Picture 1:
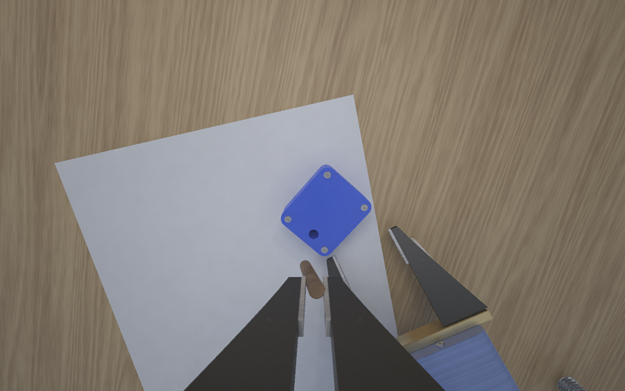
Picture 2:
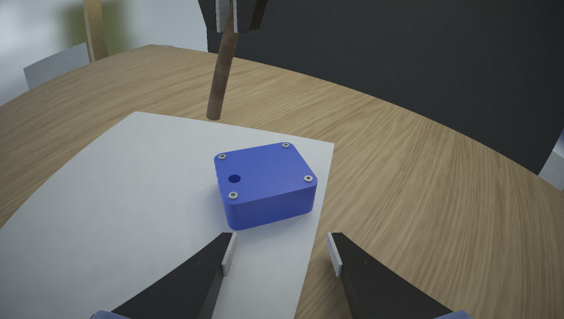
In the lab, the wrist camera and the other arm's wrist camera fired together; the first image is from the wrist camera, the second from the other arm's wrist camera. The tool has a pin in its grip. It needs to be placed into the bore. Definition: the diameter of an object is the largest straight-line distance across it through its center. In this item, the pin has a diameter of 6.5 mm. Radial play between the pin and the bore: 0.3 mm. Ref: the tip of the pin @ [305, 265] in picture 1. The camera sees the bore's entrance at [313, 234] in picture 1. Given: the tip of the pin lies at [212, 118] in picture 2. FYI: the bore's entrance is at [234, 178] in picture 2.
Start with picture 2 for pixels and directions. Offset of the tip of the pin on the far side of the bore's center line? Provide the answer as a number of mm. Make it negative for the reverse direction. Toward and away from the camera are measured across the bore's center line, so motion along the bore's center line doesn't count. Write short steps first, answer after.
Picture 2: tip at [212, 118], bore at [234, 178]
Picture 1: tip at [305, 265], bore at [313, 234]
Let g be the gap along the axis, d the offset away from picture 2's camera, and s the offset to the right in picture 2
s ≈ -7.2 mm
In picture 2 it looks 28.3 mm out along the axis: 0.75 g + 0.66 d + 0.02 s = 28.3
In picture 1 it looks 18.0 mm out along the axis: 0.34 g - 0.68 d - 0.66 s = 18.0
Solving: g = 38.2 mm, d = -0.4 mm
So: -0.4
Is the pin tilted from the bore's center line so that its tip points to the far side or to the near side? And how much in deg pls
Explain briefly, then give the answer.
If it were straight, the pin would be seen about 64° from end-on
It's seen about 71° from end-on
Its tail end leans 71 - 64 = 7° to the far side, so its tip points to the near side
So: near side, 7°
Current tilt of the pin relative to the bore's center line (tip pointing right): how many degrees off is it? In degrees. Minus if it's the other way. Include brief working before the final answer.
Tip at [212, 118]
30 mm back along its center line: [226, 53]
If it were straight, that would be at [206, 53]
The difference has a component of 19.8 px right
At about 2.41 px/mm, that's 19.8 / 2.41 = 8.2 mm
Its tail end leans asin(8.2 / 30) = 16° that way, so its tip points left
So: -16
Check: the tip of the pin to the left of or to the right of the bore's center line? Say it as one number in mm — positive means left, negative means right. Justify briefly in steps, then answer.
Tip at [212, 118], bore at [234, 178]
Gap along the axis ≈ 38.4 mm
Pushed straight in, it lands at [221, 181]
Its miss has a component of 12.9 px left
Scale that way ≈ 1.81 px/mm
Offset = 12.9 / 1.81 = 7.1 mm
So: 7.1
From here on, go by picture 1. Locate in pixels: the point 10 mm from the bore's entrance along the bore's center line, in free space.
[313, 239]
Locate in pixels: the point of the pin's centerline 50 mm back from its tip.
[315, 288]
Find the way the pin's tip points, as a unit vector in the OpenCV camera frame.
[-0.12, 0.09, 0.99]
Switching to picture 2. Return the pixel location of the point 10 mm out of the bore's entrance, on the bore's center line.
[232, 164]
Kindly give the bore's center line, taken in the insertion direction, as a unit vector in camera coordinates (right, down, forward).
[-0.04, 0.80, 0.60]
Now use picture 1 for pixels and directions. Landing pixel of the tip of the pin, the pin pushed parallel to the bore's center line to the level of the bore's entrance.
[307, 241]
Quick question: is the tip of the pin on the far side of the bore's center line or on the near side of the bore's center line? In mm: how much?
far side, 5.6 mm
